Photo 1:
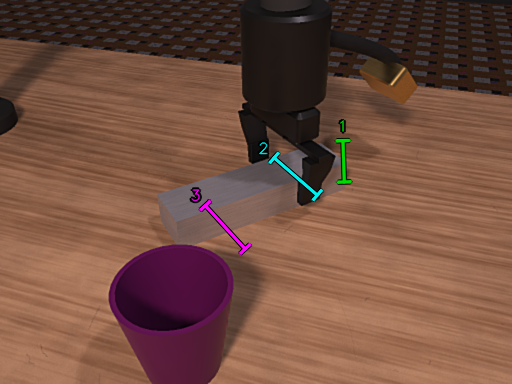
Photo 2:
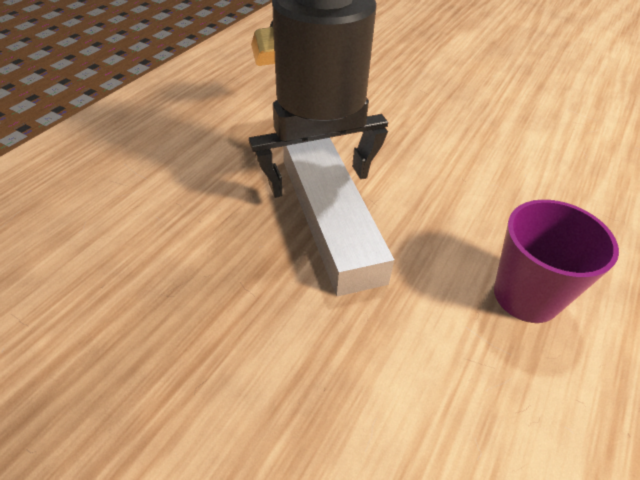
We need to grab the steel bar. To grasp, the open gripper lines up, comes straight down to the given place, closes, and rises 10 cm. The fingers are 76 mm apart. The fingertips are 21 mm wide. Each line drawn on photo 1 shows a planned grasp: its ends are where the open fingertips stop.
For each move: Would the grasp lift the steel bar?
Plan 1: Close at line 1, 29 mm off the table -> No.
